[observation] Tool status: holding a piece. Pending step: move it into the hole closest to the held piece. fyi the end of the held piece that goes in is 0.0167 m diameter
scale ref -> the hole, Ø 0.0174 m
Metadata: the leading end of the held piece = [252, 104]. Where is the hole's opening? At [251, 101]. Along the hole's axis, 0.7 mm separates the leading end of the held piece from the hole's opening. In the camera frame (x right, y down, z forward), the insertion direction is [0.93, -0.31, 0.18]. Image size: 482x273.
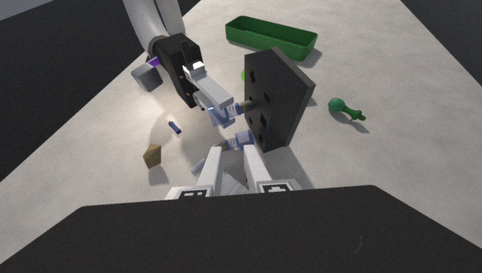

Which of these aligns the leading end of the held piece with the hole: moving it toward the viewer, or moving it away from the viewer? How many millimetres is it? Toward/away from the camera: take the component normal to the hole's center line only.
Unclear from this view: somewhere between 10.0 mm toward and 11.0 mm away. A closer look or another angle would help.
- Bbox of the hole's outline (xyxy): [249, 96, 253, 107]
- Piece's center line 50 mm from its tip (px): [220, 114]
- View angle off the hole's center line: 72 degrees
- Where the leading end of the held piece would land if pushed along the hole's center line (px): [253, 104]
